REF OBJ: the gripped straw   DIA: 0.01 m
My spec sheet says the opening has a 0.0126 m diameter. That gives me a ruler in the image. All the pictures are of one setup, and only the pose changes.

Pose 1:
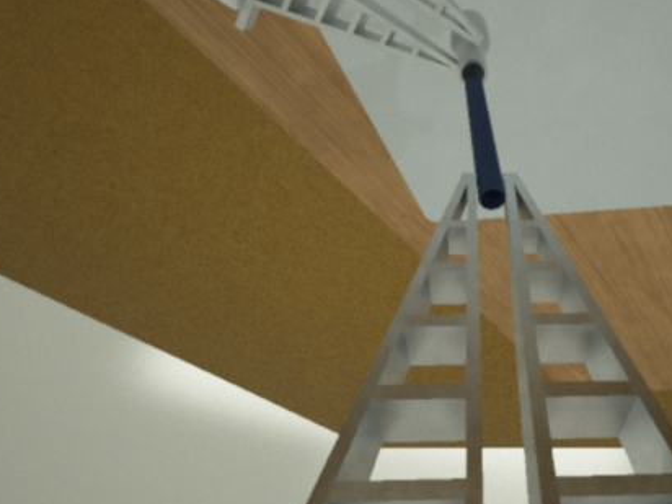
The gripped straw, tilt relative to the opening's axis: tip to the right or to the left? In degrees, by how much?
2 deg left

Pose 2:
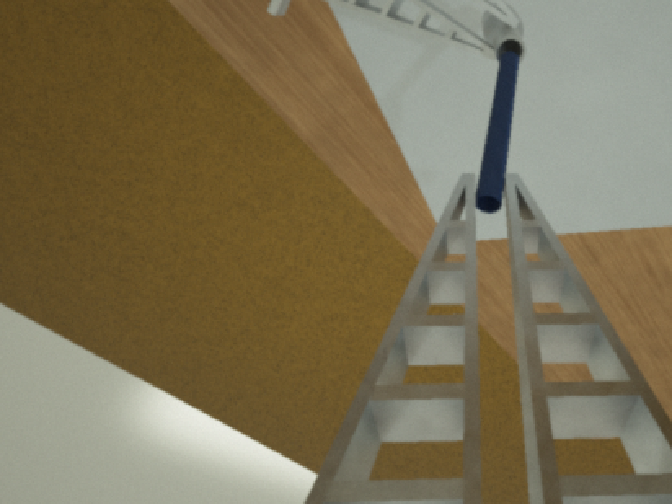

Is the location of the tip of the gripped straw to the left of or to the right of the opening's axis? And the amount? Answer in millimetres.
0 mm

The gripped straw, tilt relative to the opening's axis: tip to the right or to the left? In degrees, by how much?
8 deg right

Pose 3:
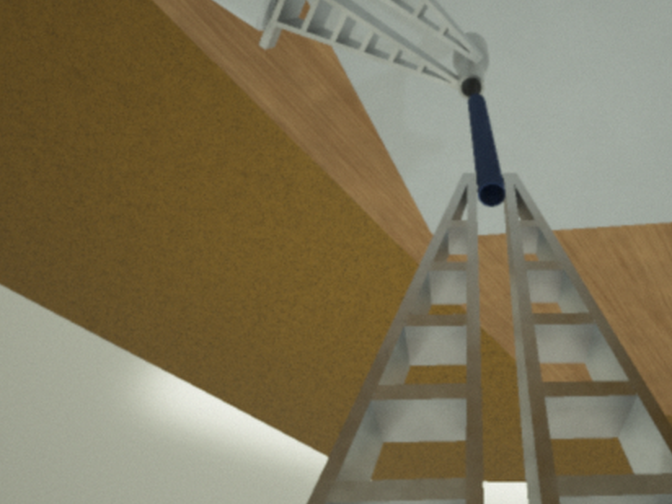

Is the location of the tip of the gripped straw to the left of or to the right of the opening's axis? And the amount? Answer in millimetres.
3 mm right

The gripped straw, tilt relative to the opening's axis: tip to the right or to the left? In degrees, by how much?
2 deg left

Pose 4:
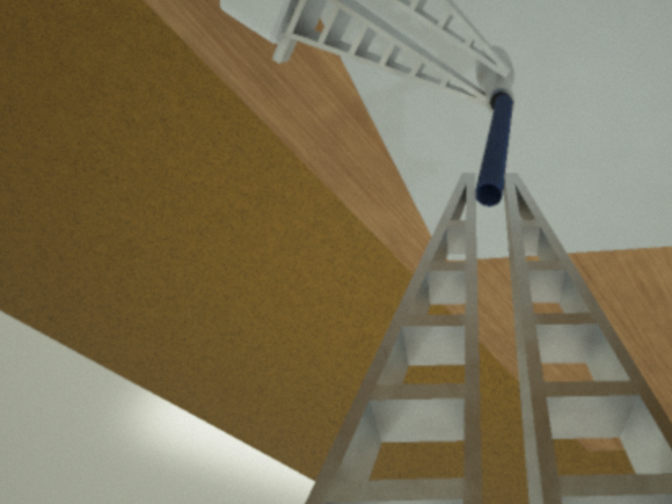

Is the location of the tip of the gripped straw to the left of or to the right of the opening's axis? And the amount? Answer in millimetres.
2 mm right

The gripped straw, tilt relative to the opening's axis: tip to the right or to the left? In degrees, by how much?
7 deg right

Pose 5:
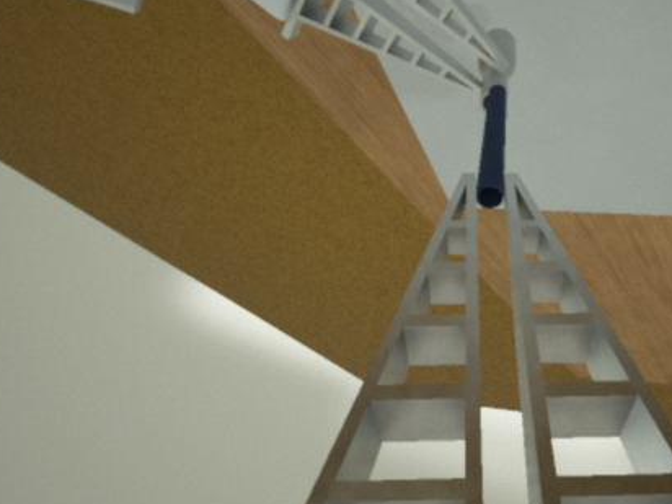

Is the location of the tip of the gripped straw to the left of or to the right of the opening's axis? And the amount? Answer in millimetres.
2 mm right

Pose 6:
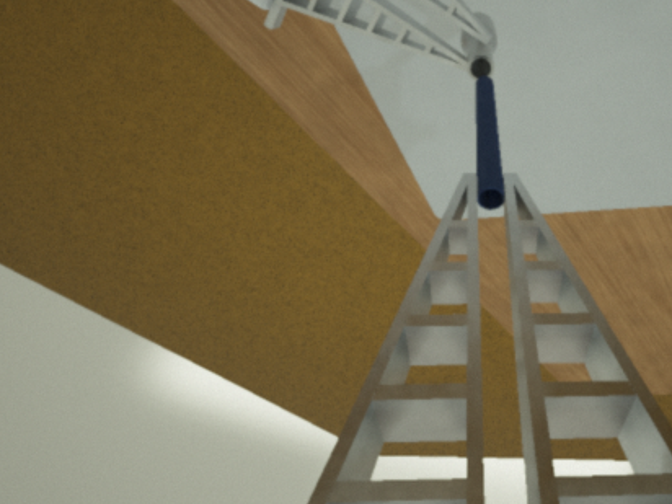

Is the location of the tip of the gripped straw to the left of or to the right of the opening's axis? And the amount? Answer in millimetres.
1 mm right

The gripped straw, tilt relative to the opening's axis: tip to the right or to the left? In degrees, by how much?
1 deg right

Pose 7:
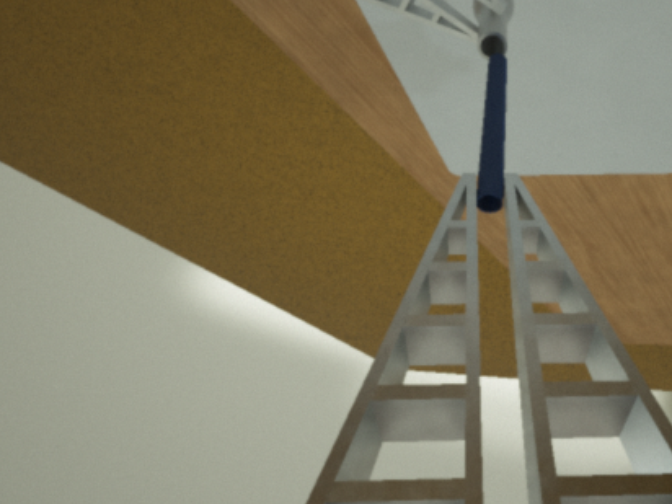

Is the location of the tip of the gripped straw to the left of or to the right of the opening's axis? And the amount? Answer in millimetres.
3 mm right

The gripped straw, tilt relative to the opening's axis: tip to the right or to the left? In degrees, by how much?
1 deg right

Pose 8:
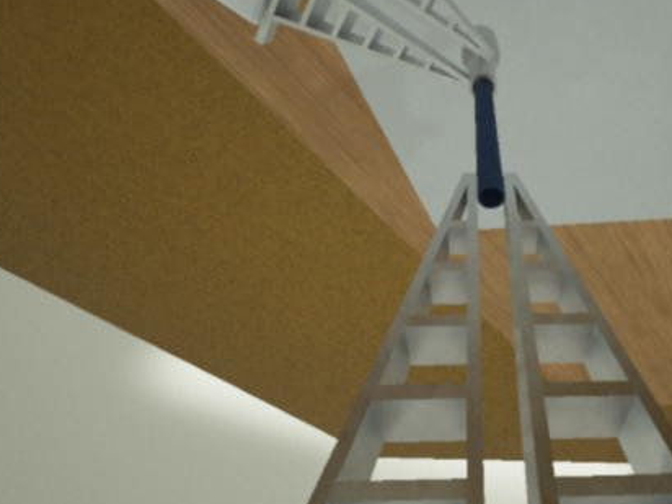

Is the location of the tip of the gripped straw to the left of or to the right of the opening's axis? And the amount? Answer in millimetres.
0 mm

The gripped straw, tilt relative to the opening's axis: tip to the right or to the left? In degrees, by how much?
0 deg
